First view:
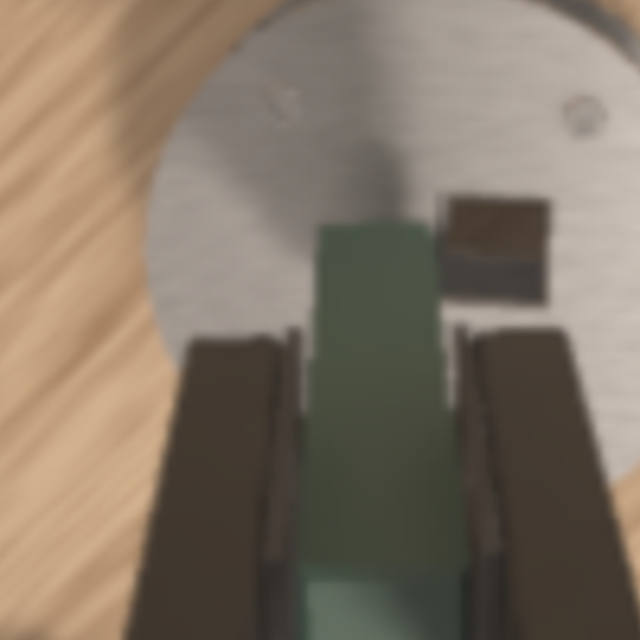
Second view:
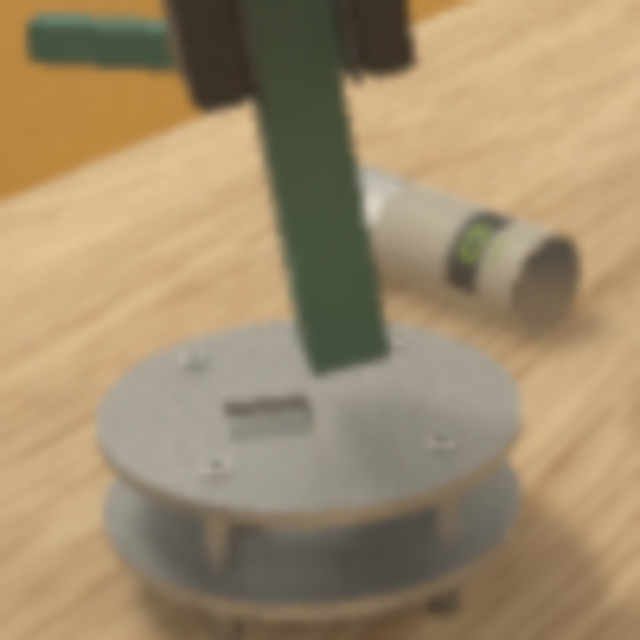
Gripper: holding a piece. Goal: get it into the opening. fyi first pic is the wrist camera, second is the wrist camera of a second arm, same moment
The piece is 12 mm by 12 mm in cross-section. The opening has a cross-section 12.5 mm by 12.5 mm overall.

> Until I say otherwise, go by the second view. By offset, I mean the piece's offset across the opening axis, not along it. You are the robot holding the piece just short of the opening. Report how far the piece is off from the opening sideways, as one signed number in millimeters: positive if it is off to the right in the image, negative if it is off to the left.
+11.4 mm
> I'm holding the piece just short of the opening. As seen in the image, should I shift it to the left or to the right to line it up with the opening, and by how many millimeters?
To the left, 11.4 mm
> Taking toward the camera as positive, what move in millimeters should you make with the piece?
1.2 mm
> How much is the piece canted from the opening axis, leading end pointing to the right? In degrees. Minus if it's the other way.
8
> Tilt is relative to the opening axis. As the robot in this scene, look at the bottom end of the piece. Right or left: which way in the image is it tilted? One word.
right
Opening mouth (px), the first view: (490, 251)
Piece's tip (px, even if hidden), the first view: (375, 273)
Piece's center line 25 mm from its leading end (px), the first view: (378, 373)
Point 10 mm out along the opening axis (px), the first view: (484, 285)
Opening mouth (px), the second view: (270, 416)
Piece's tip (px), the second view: (345, 354)
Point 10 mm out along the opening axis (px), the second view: (267, 356)
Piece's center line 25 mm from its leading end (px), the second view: (316, 201)
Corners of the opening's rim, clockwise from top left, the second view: (223, 402), (305, 394), (318, 431), (233, 440)
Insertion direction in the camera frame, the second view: [-0.03, 0.91, 0.41]
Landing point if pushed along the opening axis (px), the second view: (346, 409)
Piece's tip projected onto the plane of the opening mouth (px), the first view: (386, 242)
